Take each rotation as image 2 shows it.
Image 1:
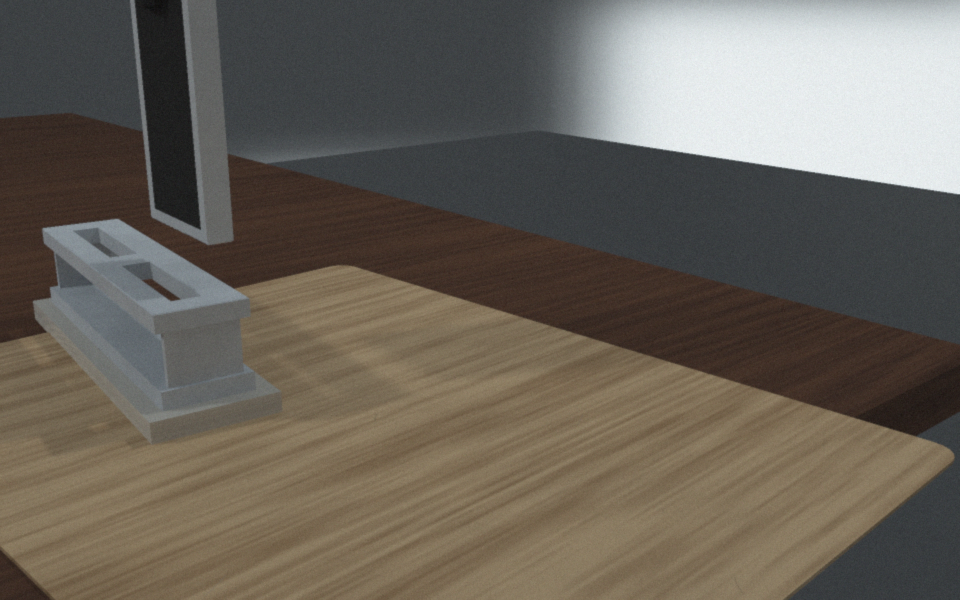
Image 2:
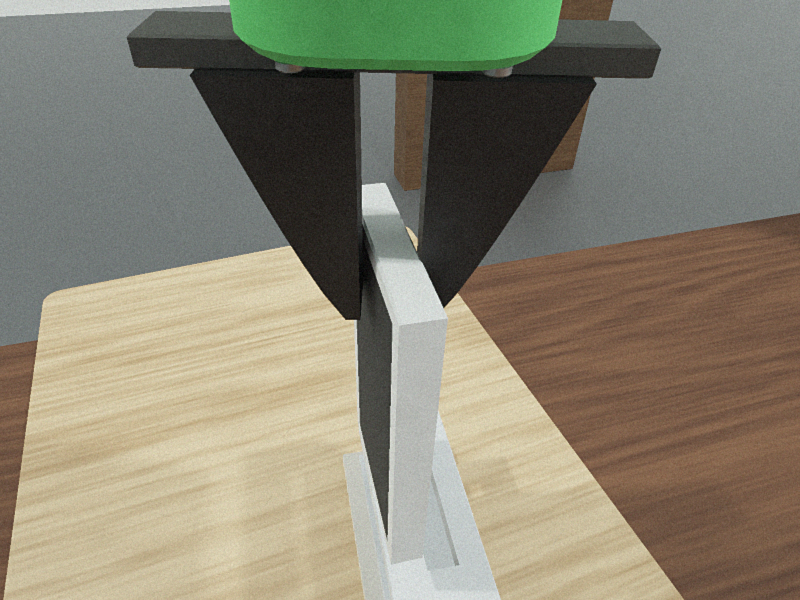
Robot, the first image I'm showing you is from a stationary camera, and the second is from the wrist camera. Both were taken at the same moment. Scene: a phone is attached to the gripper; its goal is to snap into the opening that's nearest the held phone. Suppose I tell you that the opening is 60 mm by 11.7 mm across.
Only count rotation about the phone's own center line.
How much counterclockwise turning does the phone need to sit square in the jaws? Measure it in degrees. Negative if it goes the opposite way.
-14
